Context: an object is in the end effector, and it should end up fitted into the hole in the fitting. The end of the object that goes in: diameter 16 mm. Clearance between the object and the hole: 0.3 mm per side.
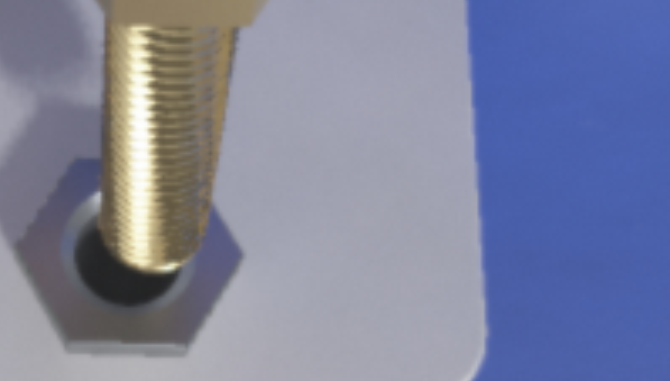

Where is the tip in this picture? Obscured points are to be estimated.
(153, 224)

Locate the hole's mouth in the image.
(129, 249)

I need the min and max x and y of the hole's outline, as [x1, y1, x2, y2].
[74, 199, 183, 301]

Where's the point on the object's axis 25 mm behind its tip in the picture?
(160, 140)

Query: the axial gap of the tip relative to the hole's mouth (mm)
8.3

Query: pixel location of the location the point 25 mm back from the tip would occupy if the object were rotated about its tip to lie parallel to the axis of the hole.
(164, 153)

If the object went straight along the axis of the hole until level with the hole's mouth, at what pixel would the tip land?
(149, 245)

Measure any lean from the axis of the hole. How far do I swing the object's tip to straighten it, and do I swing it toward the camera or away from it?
4°, away from the camera

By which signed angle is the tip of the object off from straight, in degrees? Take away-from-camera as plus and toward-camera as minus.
-4°

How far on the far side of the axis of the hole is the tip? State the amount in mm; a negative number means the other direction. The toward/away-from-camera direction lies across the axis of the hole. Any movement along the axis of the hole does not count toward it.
1.2

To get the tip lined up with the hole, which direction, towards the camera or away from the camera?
towards

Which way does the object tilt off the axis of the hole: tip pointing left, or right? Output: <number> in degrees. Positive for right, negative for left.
2

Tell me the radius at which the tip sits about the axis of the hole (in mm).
3.2
